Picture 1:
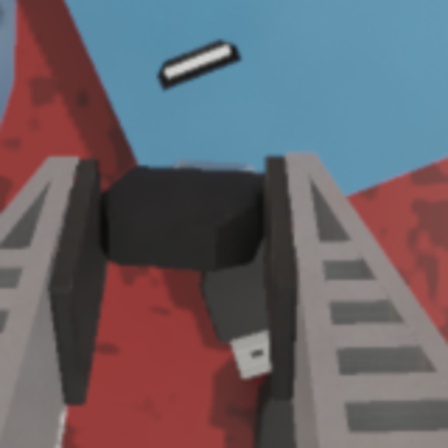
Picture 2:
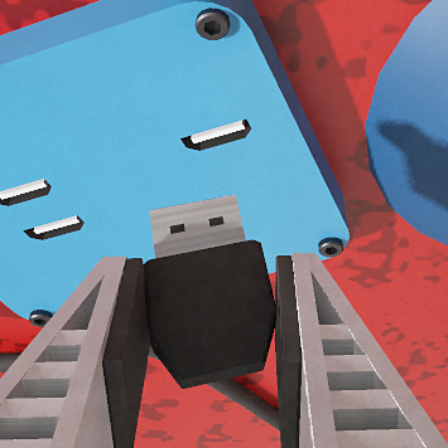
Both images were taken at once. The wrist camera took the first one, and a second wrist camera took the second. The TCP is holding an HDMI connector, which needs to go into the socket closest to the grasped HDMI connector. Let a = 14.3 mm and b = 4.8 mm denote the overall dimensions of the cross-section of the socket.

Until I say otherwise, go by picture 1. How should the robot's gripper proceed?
Tilt the HDMI connector's rear end 12 degrees right and 10 degrees away from the camera, pivoting on its tip. Twist it 21 degrees counterclockwise, as seen from its rear end. Shift the HDMI connector 0.0036 m left and 0.0080 m towards the camera. Then guide it straight in.
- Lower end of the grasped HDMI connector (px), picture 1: (214, 177)
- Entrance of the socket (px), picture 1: (197, 63)
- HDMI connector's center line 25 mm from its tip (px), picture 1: (165, 240)
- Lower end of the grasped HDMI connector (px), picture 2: (193, 207)
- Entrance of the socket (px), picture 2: (217, 136)
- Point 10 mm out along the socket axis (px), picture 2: (216, 174)
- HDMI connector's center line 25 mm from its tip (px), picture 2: (220, 365)
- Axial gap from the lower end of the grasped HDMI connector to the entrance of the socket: 0.0245 m
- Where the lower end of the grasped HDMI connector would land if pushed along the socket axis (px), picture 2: (200, 106)
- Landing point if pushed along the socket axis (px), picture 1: (216, 109)
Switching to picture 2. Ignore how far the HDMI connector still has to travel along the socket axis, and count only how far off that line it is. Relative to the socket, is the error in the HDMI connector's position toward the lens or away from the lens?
Toward the lens
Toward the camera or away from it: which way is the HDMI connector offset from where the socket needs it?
Toward
